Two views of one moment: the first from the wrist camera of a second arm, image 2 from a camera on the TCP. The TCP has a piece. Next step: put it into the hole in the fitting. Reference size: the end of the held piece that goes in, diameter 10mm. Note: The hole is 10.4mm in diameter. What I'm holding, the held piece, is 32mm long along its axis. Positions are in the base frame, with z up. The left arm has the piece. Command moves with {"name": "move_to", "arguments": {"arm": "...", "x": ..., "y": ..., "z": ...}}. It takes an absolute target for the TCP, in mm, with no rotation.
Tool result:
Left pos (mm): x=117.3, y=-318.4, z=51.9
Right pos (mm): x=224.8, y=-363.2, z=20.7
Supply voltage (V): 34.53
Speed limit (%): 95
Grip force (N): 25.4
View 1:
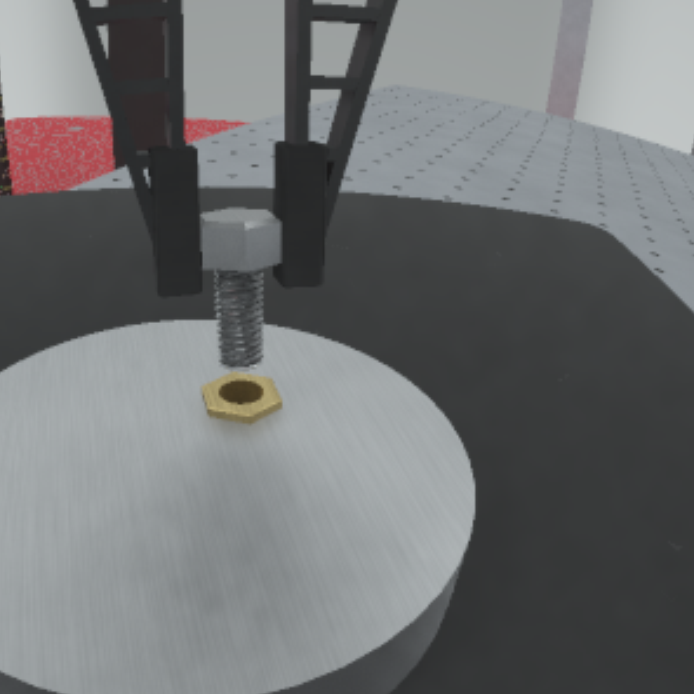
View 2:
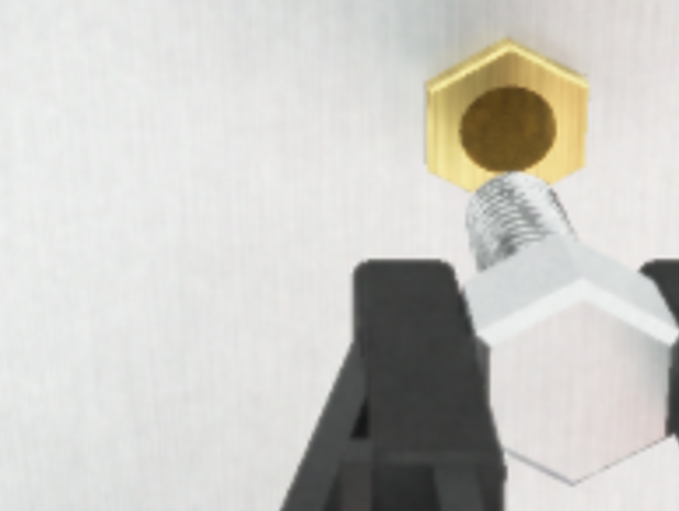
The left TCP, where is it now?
x=117.3, y=-318.4, z=51.9
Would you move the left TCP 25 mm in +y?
{"name": "move_to", "arguments": {"arm": "left", "x": 117.3, "y": -293.4, "z": 51.9}}
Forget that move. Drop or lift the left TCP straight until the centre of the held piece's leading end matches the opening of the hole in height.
{"name": "move_to", "arguments": {"arm": "left", "x": 117.3, "y": -318.4, "z": 41.5}}
